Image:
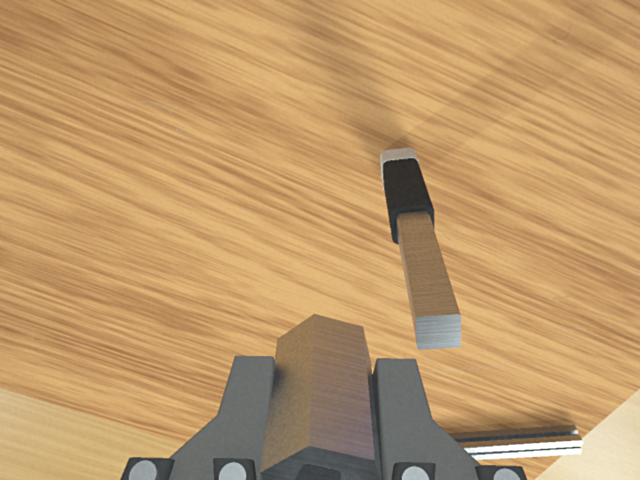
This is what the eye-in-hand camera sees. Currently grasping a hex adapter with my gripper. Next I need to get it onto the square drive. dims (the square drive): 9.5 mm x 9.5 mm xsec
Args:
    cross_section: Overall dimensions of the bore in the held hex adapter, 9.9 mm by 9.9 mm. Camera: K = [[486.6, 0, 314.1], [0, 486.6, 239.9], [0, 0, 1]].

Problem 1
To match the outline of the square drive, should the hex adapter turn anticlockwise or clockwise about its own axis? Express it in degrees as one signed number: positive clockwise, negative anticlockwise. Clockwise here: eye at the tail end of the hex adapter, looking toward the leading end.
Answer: -25.7

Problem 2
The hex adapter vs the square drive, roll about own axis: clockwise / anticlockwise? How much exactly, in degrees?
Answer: 25.7° clockwise

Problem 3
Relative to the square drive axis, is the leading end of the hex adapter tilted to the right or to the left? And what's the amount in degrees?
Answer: 1.5° left

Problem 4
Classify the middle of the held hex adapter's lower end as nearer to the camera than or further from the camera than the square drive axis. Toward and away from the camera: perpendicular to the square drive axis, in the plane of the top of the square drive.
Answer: further

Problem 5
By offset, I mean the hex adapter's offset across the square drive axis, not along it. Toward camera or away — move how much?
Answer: 1.0 mm toward the camera.

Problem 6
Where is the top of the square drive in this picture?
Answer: [438, 332]

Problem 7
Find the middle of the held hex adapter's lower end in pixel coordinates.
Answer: [324, 349]

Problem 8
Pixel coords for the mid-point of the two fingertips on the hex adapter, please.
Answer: [324, 370]

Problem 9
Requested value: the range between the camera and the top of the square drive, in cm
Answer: 11.1 cm

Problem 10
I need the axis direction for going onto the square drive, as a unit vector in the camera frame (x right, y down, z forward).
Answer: [0.05, -0.52, 0.85]

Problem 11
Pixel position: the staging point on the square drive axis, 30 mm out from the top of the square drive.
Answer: [468, 455]

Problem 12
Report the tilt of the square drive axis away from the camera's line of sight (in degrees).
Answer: 42.8

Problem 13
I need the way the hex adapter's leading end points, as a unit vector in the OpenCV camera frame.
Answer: [0.03, -0.53, 0.85]

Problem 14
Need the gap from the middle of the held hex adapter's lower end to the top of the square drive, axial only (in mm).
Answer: 2.1

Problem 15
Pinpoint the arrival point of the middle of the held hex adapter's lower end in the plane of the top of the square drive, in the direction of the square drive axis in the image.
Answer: [325, 343]
